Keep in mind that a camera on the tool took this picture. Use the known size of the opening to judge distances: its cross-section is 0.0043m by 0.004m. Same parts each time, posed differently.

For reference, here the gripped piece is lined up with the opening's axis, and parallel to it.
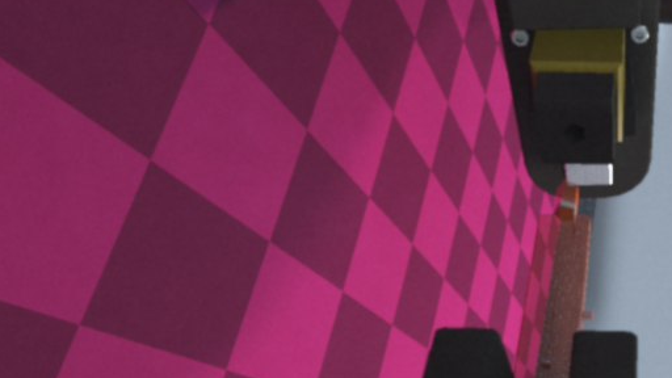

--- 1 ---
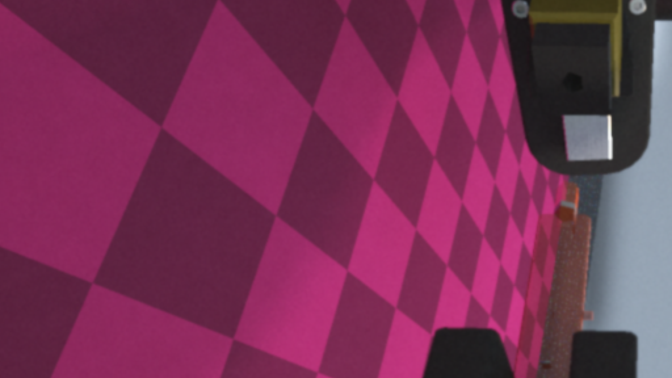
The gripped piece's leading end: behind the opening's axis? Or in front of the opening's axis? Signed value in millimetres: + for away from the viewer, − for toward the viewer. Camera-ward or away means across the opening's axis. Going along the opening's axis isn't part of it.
3.4
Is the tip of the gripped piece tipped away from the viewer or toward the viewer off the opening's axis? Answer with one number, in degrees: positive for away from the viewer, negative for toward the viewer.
-1
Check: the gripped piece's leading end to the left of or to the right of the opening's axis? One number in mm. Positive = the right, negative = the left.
1.8
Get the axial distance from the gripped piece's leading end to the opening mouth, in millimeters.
26.1 mm
